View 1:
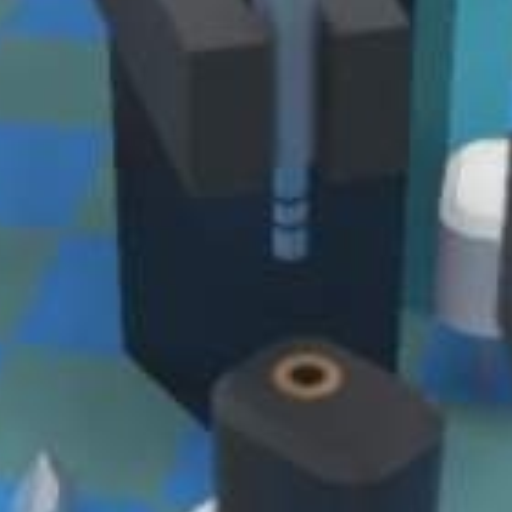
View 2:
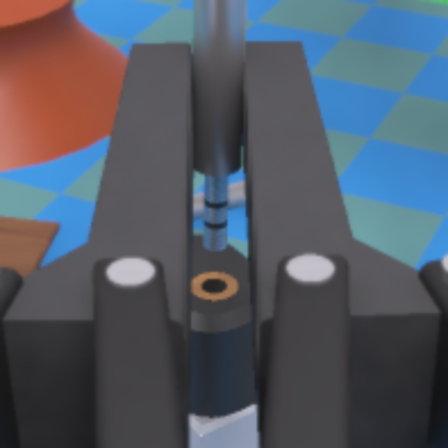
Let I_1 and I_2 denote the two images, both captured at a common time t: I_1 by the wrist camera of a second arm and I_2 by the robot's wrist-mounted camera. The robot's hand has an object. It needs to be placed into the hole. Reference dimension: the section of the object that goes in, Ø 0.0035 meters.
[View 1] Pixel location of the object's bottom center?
(290, 254)
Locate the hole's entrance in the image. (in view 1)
(307, 375)
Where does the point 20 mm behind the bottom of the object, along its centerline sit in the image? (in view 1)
(288, 102)
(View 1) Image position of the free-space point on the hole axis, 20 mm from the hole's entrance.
(309, 230)
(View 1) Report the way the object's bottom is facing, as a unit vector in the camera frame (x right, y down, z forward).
[0.05, 0.82, 0.58]
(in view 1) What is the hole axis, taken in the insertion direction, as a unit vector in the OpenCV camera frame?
[0.03, 0.82, 0.57]
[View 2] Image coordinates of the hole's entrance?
(214, 286)
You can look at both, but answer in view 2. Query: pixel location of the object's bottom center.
(215, 247)
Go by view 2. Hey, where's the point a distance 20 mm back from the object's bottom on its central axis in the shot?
(217, 126)
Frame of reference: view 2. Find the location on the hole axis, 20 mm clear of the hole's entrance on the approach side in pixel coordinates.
(213, 175)
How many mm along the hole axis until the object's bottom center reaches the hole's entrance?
12.0 mm
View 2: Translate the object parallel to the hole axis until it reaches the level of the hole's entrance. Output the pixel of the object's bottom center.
(215, 313)
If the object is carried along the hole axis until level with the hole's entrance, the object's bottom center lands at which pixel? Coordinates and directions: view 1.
(289, 338)
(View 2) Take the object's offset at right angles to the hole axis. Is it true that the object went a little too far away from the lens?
No
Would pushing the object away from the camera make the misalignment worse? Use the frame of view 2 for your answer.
No
